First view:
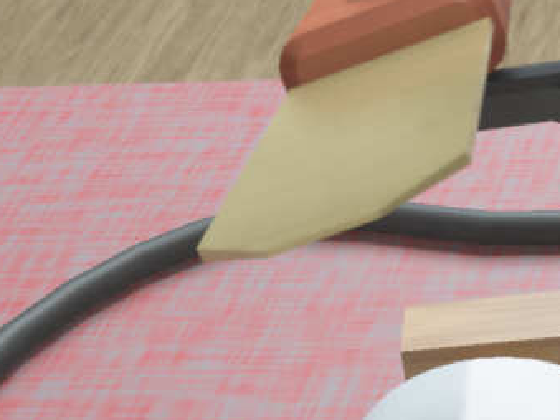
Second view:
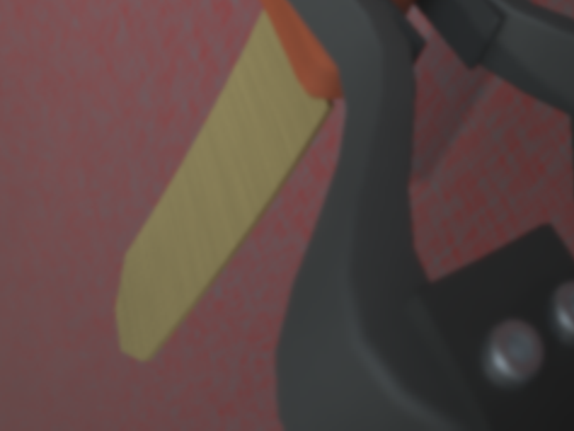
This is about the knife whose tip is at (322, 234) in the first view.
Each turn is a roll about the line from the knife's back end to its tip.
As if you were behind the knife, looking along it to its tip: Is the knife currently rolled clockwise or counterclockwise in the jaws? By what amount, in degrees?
12 degrees clockwise
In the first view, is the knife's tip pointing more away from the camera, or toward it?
toward
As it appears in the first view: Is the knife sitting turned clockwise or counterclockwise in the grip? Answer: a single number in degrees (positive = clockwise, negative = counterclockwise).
-12
